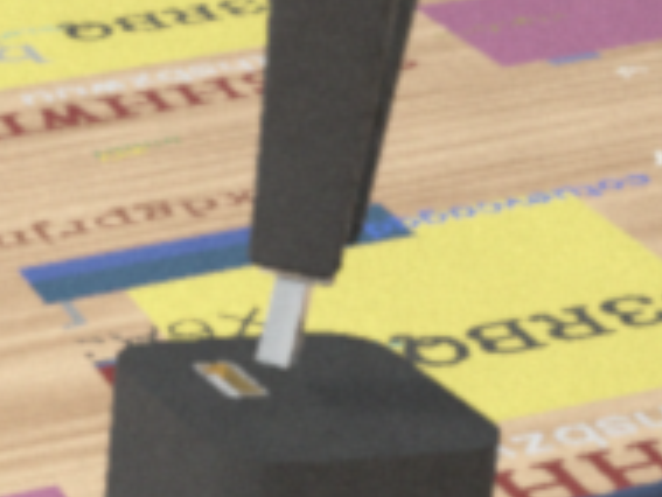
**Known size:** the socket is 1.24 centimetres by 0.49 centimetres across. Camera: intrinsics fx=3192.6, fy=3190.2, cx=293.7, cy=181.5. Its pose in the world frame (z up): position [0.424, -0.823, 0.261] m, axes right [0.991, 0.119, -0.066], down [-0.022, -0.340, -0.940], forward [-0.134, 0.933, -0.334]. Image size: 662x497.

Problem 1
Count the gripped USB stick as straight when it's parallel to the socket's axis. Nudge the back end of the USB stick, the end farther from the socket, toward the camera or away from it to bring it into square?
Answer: Toward the camera

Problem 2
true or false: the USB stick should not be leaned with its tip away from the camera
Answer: false

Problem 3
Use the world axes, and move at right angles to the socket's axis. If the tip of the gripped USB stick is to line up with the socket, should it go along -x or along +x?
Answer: -x

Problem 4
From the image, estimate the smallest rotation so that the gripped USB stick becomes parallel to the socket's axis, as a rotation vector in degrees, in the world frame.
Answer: [16, -6, -2]

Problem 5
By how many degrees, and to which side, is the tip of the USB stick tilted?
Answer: 8° to the left

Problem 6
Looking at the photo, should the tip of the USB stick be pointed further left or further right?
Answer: It should be pointed further right.

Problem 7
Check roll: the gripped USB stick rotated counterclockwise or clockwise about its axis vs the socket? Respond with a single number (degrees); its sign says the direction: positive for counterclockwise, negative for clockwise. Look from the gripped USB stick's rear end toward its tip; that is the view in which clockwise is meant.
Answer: -33

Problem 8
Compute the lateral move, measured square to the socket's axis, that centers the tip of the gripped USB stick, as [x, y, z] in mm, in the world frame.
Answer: [-6.6, 4.3, 0.6]

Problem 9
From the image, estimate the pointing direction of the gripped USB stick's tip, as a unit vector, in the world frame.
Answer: [-0.24, -0.37, -0.90]
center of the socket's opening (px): (230, 379)
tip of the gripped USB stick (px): (276, 364)
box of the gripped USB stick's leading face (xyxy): [255, 359, 296, 368]
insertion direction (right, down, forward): [-0.09, 0.96, 0.26]
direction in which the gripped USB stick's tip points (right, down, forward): [-0.22, 0.98, -0.01]
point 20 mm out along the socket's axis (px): (242, 243)
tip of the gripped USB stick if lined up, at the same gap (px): (233, 348)
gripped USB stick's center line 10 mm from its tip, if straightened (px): (282, 295)
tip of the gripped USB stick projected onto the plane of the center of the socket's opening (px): (273, 395)
